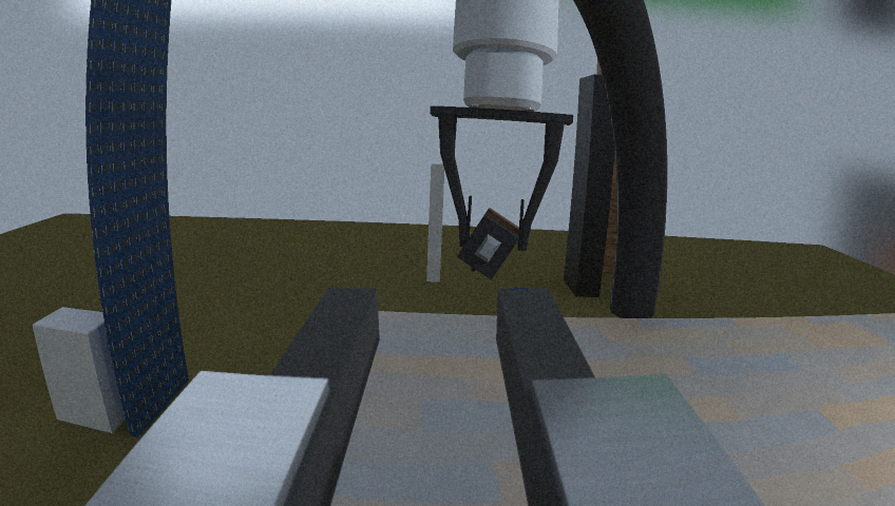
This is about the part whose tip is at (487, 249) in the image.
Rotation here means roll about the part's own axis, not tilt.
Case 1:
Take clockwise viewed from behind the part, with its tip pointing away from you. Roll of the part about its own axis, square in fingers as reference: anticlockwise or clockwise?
Anticlockwise
